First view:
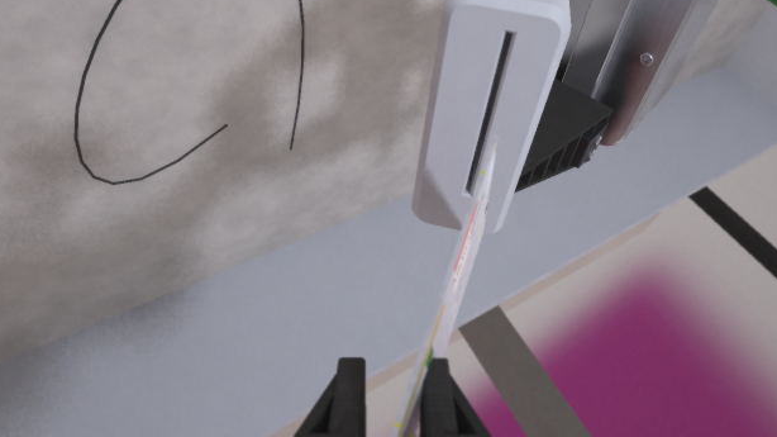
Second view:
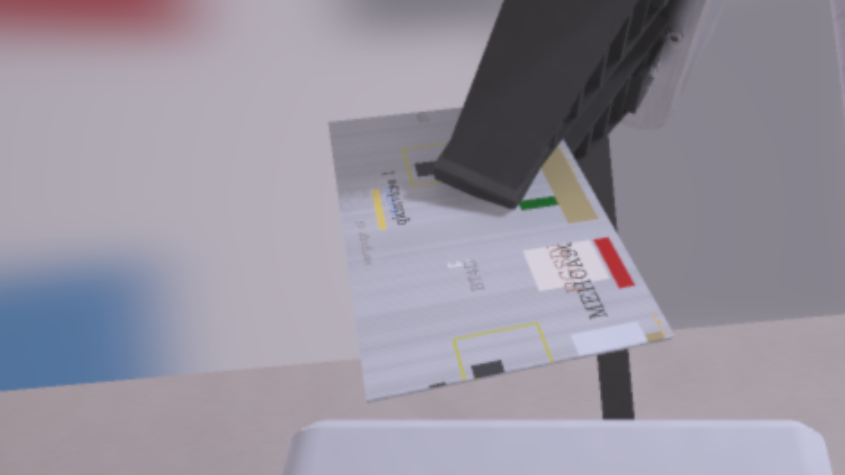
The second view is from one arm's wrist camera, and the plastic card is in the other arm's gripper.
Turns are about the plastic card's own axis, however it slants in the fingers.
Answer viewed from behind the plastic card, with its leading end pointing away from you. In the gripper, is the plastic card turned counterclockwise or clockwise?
Counterclockwise
